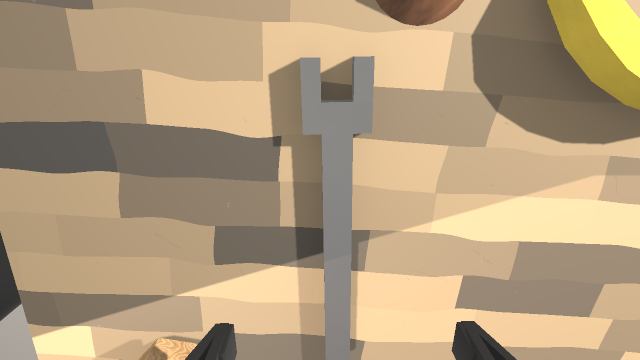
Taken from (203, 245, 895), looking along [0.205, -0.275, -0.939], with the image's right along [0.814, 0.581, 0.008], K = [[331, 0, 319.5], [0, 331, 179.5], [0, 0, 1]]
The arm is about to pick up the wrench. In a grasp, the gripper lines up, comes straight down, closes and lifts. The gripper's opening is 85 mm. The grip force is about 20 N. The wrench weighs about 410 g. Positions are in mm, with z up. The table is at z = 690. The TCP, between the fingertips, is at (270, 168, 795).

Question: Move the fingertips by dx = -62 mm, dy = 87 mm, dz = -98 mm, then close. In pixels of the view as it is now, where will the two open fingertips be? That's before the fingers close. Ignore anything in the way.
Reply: (259, 50) and (412, 49)

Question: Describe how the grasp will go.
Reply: It swings in the fingers, since they grip too far from its center of mass.

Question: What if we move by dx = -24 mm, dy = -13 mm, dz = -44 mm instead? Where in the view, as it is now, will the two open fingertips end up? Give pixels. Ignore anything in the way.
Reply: (201, 264) and (368, 263)

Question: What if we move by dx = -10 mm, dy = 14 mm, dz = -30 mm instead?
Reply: (248, 256) and (434, 254)
